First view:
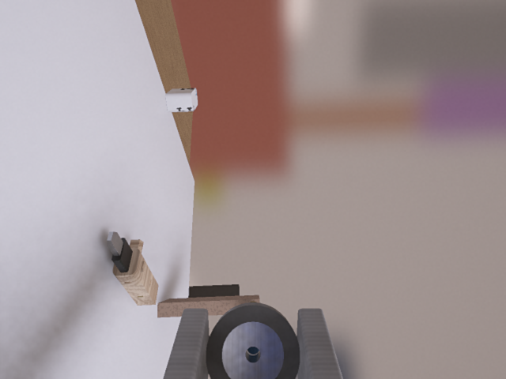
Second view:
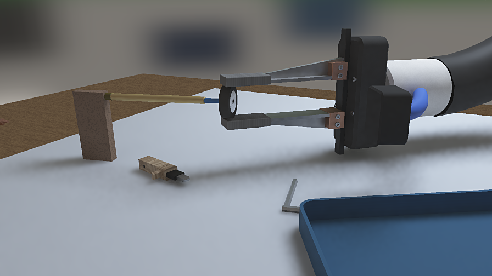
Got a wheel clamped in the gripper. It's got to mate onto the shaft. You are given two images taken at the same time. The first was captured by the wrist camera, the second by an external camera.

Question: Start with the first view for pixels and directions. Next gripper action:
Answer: It's lined up and straight, so push it straight on.
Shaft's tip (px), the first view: (253, 347)
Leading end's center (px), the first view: (253, 347)
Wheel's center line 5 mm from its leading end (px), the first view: (253, 351)
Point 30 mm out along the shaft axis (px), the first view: (253, 373)
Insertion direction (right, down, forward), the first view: [0.00, 0.22, 0.97]
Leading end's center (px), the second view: (223, 101)
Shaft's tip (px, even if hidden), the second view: (223, 101)
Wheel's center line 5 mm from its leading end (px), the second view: (228, 101)
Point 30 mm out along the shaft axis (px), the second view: (253, 102)
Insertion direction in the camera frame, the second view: [-0.97, -0.06, 0.24]
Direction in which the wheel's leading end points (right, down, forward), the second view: [-0.97, -0.06, 0.24]
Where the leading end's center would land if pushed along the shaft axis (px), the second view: (223, 101)
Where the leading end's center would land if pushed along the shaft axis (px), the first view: (253, 347)
